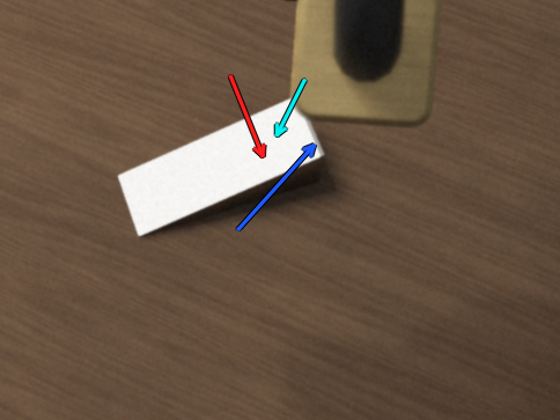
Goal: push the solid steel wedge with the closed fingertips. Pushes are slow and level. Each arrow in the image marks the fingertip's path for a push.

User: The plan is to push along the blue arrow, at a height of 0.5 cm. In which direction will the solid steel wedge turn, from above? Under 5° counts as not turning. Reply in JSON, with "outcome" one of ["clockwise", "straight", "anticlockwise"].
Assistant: {"outcome": "anticlockwise"}
